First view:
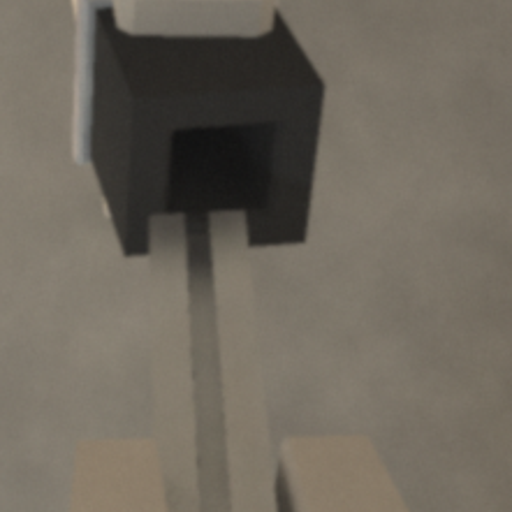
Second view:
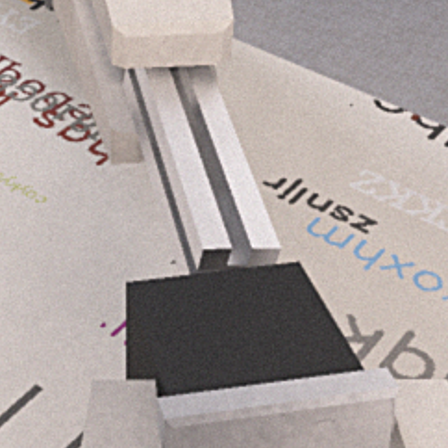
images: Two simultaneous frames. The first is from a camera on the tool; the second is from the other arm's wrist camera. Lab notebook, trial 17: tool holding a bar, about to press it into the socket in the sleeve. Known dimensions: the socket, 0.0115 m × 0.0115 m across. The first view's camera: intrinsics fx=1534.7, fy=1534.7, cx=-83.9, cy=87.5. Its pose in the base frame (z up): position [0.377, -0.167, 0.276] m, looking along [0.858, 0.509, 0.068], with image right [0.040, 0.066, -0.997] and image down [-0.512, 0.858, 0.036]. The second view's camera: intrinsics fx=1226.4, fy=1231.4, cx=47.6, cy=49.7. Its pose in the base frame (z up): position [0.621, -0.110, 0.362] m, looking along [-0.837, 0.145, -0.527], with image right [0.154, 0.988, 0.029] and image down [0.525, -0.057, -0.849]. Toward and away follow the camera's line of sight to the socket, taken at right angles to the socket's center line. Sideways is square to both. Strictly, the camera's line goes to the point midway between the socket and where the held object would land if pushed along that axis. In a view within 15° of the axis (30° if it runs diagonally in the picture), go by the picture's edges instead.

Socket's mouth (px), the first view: (222, 173)
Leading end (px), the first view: (199, 249)
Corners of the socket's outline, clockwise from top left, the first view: (173, 132), (278, 125), (268, 212), (167, 219)
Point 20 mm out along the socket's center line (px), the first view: (275, 284)
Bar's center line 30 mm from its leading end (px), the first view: (212, 452)
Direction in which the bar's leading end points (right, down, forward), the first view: [0.12, -0.53, 0.84]
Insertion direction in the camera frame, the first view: [-0.09, -0.50, 0.86]
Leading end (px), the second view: (233, 277)
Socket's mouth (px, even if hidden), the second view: (211, 344)
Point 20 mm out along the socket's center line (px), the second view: (170, 251)
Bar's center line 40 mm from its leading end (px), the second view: (166, 81)
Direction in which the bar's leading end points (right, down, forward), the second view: [0.13, 0.59, -0.80]
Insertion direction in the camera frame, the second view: [0.16, 0.41, -0.90]
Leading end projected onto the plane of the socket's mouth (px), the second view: (251, 311)
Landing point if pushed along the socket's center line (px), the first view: (183, 212)

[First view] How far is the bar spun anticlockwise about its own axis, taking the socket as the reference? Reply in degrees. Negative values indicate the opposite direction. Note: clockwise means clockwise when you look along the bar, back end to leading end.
+7

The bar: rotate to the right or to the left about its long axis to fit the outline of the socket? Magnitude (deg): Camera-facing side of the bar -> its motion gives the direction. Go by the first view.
Right, 7°

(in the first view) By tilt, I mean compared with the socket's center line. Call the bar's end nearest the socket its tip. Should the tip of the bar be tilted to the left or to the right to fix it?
The tip should be tilted to the left.

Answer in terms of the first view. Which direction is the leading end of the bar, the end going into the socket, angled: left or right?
right

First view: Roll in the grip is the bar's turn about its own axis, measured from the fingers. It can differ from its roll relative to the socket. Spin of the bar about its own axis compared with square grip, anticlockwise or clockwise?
Anticlockwise

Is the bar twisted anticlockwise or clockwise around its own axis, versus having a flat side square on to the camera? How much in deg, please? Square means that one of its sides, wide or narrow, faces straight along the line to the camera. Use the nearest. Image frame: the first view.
0°

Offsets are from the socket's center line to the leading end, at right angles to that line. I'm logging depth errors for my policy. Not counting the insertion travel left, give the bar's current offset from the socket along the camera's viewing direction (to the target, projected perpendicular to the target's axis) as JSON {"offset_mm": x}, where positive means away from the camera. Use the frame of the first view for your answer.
{"offset_mm": 3}

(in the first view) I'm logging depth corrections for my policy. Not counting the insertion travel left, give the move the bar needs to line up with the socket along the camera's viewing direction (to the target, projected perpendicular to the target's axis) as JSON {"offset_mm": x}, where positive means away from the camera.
{"offset_mm": -3}

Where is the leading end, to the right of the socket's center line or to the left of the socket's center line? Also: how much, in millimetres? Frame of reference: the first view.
Left, 6 mm

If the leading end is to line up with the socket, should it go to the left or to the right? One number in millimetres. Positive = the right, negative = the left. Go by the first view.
+6

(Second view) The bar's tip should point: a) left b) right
b

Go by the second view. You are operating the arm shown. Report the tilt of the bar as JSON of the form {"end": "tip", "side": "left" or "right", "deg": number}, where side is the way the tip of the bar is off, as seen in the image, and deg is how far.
{"end": "tip", "side": "left", "deg": 6}

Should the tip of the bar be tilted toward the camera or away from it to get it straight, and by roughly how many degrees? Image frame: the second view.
Toward the camera, 10°

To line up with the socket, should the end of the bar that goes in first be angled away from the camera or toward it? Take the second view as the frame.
toward
